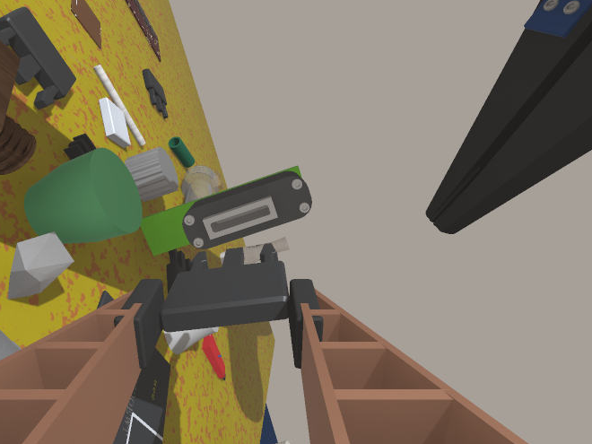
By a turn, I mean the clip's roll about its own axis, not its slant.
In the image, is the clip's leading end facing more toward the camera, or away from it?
away

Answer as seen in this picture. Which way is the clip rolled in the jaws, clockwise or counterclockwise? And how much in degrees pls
counterclockwise, 8°

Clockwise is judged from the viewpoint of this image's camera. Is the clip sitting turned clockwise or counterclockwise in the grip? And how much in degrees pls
counterclockwise, 8°

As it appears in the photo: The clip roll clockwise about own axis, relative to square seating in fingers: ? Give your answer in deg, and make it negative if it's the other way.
-8
